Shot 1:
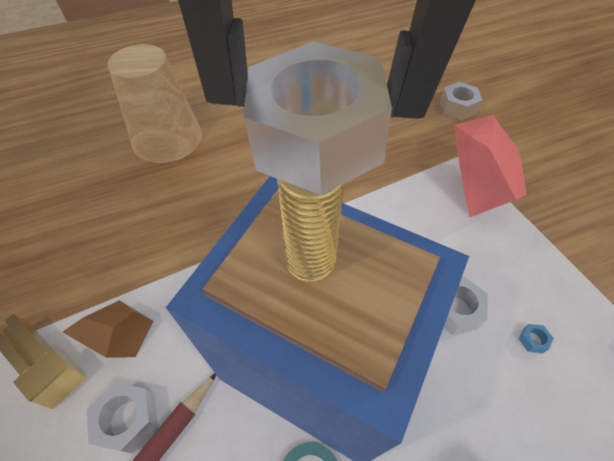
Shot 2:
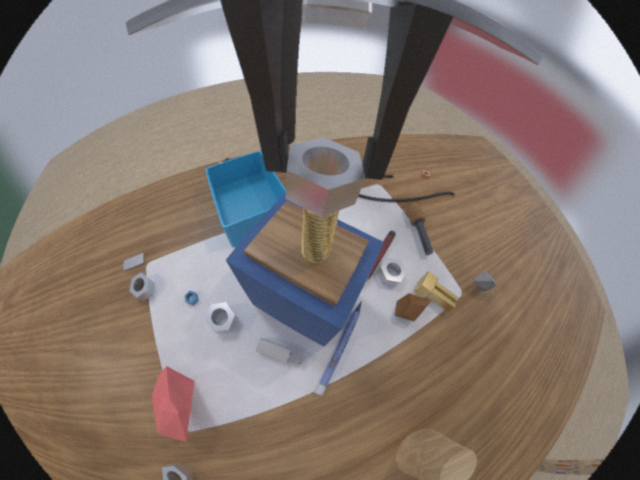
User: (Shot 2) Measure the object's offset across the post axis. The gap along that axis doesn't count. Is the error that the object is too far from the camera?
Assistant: No
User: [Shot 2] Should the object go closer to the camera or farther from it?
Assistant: Farther
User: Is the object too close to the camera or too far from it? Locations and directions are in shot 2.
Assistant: Too close
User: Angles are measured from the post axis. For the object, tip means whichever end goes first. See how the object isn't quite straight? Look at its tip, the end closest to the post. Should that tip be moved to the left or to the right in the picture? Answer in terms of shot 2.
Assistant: Right
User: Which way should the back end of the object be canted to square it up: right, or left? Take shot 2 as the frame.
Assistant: It should be canted left.
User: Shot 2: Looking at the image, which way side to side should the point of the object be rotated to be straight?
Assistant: Right
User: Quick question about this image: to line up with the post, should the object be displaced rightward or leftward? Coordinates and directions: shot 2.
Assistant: It should be displaced rightward.
